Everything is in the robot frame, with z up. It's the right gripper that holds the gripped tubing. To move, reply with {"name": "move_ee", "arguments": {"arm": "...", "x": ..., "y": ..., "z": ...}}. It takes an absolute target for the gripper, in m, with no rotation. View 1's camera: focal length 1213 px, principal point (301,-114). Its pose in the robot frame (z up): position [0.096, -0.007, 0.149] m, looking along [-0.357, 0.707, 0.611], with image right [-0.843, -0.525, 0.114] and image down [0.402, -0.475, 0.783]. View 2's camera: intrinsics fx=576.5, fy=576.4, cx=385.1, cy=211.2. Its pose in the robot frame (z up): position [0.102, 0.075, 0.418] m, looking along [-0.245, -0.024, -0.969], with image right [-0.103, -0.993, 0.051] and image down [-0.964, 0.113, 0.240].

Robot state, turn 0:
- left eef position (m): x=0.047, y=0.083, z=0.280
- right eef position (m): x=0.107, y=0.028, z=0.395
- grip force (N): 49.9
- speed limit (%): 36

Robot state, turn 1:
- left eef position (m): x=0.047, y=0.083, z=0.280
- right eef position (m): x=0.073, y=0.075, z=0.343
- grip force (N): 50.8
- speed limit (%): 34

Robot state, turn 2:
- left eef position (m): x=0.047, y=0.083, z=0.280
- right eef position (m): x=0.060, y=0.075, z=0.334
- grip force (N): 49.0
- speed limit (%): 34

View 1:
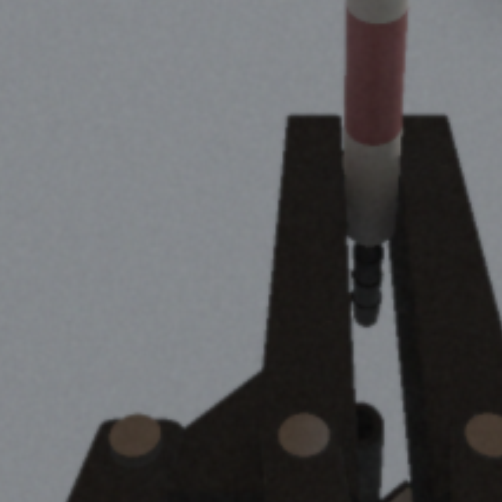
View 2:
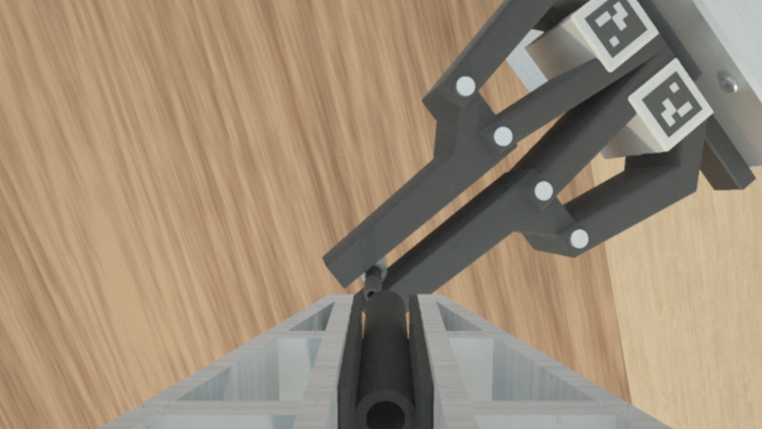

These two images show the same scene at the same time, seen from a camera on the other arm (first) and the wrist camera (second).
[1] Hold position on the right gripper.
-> {"name": "move_ee", "arguments": {"arm": "right", "x": 0.060, "y": 0.075, "z": 0.334}}
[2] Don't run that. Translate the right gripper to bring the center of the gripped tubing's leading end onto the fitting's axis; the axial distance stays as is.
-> {"name": "move_ee", "arguments": {"arm": "right", "x": 0.057, "y": 0.078, "z": 0.334}}
